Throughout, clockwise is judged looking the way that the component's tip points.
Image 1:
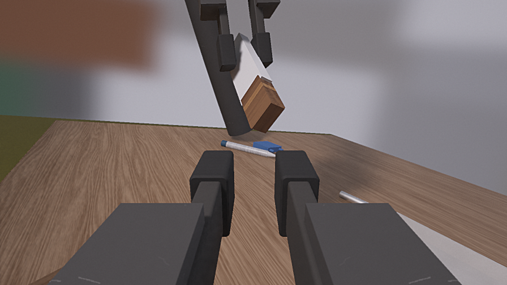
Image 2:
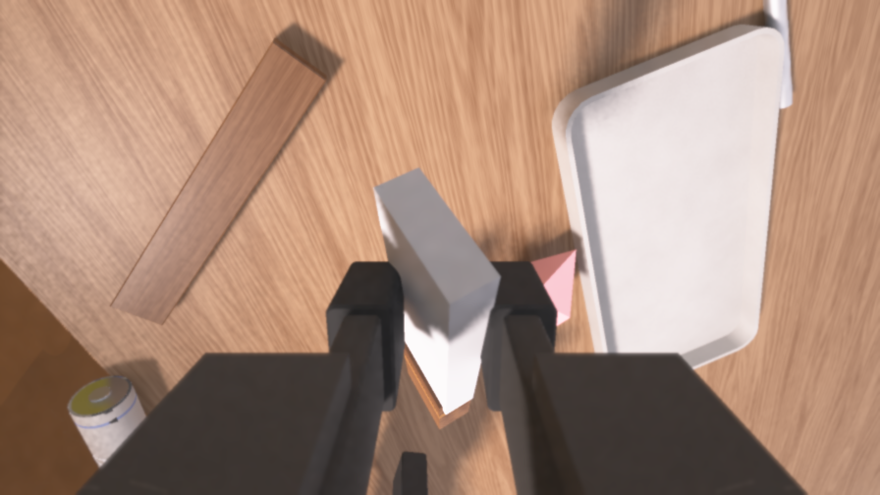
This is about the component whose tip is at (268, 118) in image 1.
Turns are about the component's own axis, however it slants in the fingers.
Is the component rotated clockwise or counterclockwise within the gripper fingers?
Counterclockwise

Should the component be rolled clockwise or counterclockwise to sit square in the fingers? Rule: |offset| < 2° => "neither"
Clockwise

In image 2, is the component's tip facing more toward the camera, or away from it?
Away
